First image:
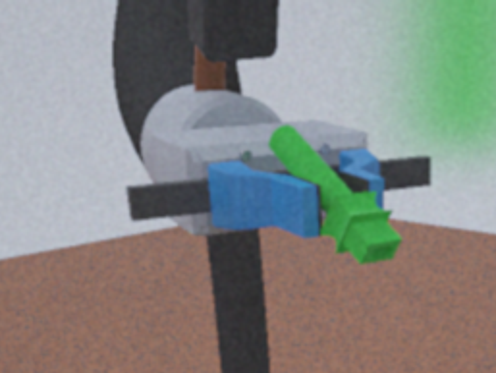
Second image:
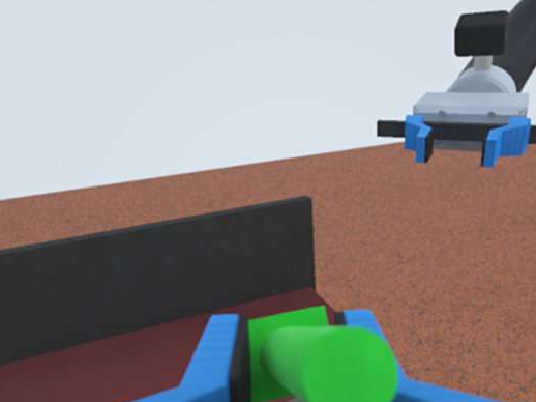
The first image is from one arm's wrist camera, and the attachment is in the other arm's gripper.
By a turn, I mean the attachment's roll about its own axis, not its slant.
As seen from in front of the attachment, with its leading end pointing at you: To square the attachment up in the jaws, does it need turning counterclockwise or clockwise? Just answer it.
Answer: counterclockwise
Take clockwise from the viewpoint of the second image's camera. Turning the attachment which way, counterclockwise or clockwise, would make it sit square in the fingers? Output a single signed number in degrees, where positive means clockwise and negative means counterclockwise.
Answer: +9.8
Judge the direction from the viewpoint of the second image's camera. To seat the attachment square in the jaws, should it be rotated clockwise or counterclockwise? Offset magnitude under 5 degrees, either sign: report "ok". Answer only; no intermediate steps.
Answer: clockwise
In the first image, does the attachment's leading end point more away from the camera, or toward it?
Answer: toward
